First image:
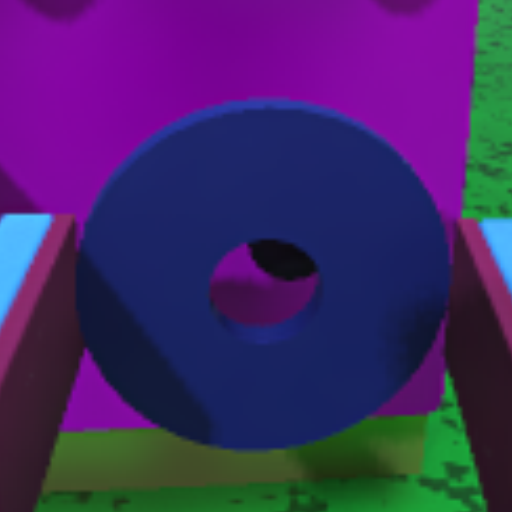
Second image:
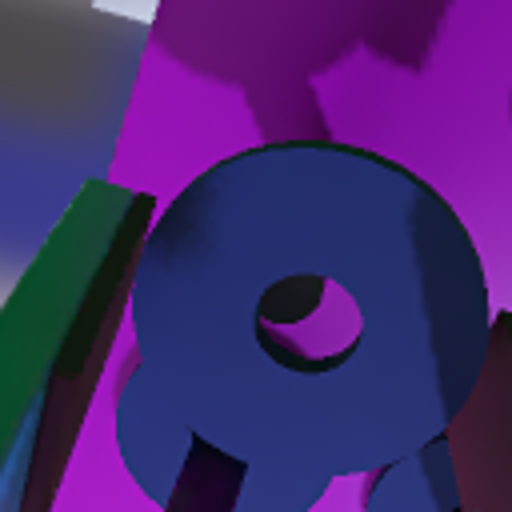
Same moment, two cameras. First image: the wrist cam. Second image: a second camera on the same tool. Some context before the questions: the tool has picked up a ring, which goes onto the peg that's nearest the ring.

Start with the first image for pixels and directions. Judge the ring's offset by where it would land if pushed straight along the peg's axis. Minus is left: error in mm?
-5 mm
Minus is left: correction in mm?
5 mm
